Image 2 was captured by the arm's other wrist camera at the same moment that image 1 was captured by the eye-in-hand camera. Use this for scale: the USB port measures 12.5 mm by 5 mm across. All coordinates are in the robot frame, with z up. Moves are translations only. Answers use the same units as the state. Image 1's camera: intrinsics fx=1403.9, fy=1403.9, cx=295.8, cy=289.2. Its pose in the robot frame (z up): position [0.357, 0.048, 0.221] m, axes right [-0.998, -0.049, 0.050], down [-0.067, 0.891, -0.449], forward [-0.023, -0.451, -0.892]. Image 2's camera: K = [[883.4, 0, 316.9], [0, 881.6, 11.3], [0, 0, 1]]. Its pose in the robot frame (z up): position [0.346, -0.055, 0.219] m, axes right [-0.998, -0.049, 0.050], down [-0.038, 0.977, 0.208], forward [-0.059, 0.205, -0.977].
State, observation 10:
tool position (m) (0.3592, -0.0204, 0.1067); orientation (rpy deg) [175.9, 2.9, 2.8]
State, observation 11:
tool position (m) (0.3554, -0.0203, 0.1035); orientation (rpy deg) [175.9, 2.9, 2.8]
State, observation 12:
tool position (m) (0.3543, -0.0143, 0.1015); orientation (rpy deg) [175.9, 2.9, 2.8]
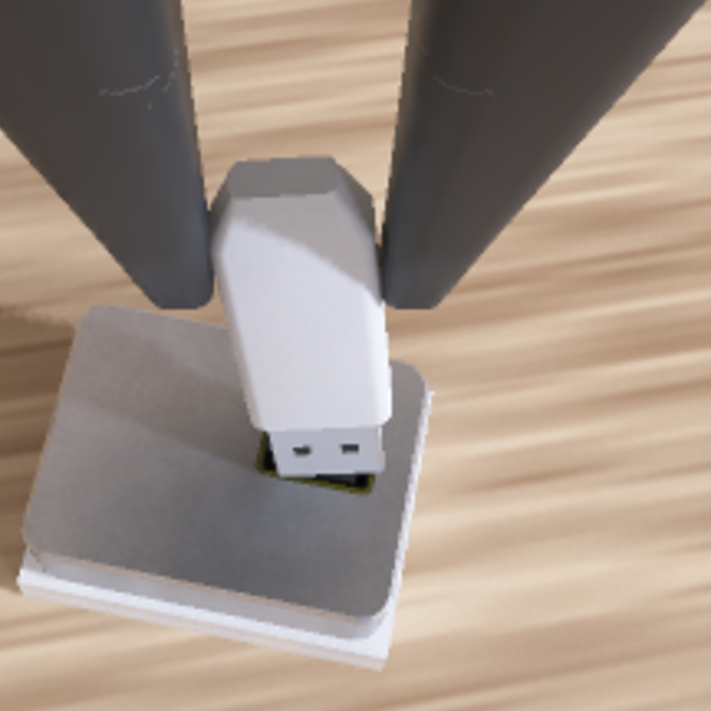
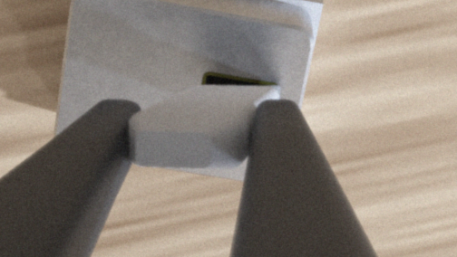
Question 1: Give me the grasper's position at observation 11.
(0.3554, -0.0203, 0.1035)

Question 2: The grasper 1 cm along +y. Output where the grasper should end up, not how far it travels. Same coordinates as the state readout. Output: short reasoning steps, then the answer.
Now at (0.3543, -0.0143, 0.1015)
Move by (0.0000, 0.0100, 0.0000)
x: 0.3543 + 0.0000 = 0.3543
y: -0.0143 + 0.0100 = -0.0043
z: 0.1015 + 0.0000 = 0.1015
Answer: (0.3543, -0.0043, 0.1015)

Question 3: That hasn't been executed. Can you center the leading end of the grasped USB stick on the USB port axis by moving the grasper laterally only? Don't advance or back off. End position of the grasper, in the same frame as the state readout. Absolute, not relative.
(0.3557, -0.0145, 0.1015)
